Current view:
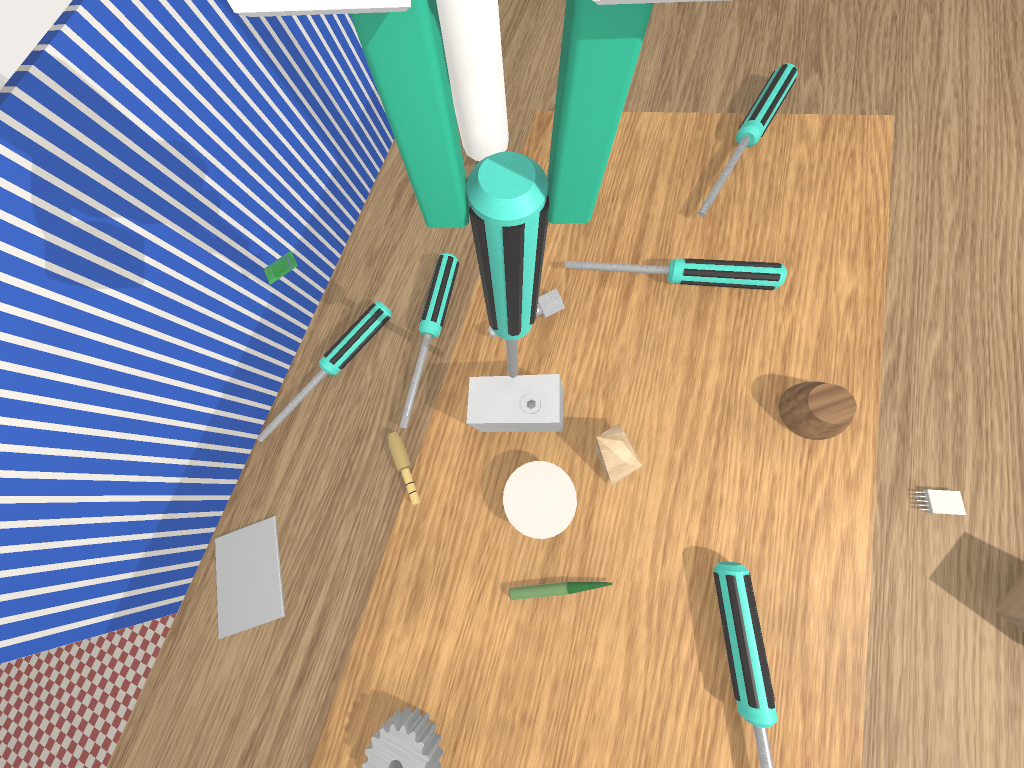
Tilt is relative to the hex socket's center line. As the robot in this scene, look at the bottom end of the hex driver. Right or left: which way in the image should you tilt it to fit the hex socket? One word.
right
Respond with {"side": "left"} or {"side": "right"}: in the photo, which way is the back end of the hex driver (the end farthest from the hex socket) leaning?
{"side": "right"}
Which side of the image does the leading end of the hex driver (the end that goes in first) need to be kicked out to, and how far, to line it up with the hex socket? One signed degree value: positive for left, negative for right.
-10.9°
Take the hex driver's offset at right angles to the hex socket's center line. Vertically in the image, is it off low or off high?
High
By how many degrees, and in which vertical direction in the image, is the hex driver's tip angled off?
2.9° up
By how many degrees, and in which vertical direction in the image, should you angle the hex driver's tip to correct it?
2.9° down
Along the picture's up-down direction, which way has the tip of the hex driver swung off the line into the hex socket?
Upward
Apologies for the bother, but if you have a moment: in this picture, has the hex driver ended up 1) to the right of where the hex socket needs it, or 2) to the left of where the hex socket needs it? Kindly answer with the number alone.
2
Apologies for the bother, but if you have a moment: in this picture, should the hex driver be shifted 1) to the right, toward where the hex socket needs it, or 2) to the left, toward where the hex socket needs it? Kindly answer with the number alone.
1
